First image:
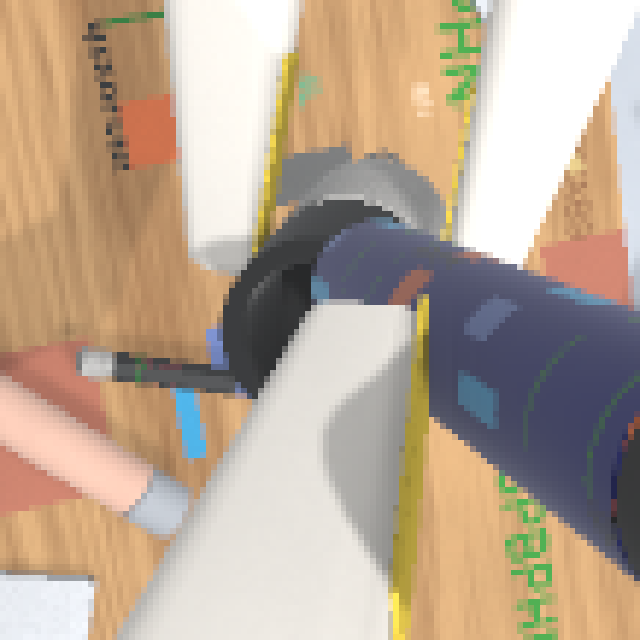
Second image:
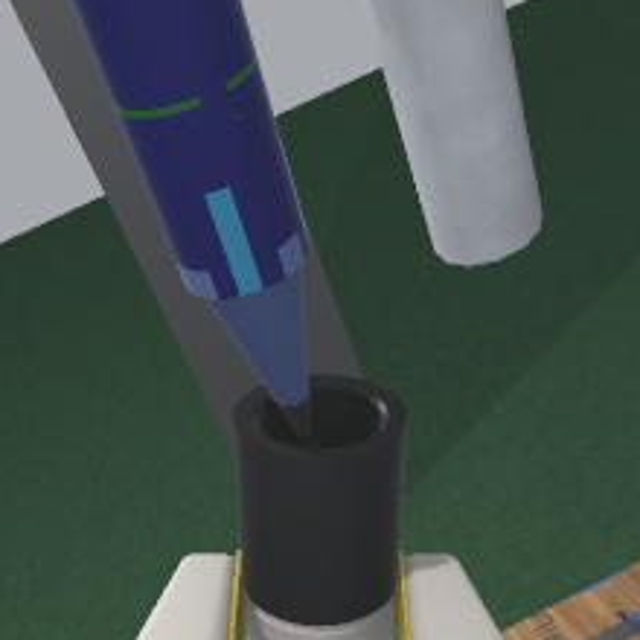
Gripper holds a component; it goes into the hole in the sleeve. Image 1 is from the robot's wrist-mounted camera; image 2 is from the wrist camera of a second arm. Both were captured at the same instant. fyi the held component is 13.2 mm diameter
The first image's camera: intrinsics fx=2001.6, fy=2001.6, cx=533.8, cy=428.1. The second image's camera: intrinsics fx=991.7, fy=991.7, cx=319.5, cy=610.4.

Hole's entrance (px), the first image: [318, 333]
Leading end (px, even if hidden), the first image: [343, 267]
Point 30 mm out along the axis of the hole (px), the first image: [276, 405]
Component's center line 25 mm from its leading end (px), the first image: [383, 290]
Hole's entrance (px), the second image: [319, 414]
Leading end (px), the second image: [305, 433]
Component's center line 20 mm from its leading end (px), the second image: [253, 282]
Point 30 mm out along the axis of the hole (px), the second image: [319, 156]
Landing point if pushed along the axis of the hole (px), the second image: [305, 448]
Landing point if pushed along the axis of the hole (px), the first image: [345, 263]

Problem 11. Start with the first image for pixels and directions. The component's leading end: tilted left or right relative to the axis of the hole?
Left

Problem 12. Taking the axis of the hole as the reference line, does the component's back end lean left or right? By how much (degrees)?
16.0° right

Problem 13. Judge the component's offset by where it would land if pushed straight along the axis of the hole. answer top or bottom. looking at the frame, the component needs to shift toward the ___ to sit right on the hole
bottom

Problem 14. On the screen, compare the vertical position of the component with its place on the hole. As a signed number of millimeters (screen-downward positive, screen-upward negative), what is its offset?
-7.8 mm

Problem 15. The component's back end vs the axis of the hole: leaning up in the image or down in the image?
Up

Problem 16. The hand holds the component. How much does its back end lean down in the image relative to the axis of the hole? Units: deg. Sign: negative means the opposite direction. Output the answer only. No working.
-6.0

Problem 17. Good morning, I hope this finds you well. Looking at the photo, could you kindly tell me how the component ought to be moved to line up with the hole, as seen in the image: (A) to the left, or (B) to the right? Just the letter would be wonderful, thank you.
A

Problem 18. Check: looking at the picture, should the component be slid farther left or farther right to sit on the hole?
Farther left
